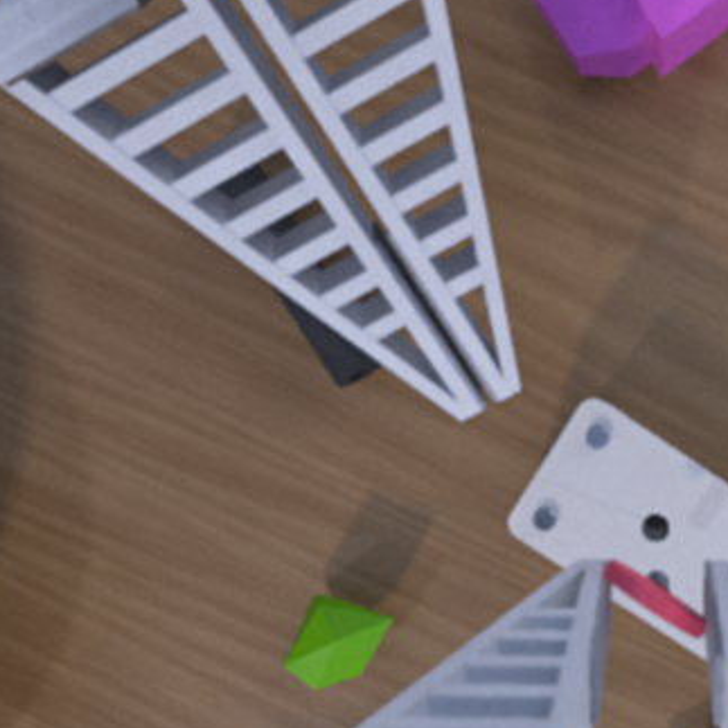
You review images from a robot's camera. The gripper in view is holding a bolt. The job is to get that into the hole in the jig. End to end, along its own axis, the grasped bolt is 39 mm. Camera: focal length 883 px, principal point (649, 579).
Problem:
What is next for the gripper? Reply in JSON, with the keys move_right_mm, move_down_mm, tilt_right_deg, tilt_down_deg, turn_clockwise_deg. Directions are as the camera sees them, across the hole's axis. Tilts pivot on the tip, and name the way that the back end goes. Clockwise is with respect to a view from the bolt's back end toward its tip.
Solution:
{"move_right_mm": -0.2, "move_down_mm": -7.6, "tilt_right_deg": 0, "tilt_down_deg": 6, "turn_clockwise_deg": 0}
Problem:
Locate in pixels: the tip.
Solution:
(656, 581)
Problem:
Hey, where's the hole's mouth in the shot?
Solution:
(655, 527)
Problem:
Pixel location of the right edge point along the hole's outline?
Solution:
(669, 527)
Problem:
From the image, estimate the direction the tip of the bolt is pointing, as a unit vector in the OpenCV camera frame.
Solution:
[0.01, -0.06, 1.00]
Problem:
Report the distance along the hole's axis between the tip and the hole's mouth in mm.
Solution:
Can't tell exactly when looking along the axis: about 2 to 18 mm. A side view would help.
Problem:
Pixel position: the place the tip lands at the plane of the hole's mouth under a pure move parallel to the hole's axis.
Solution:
(656, 570)
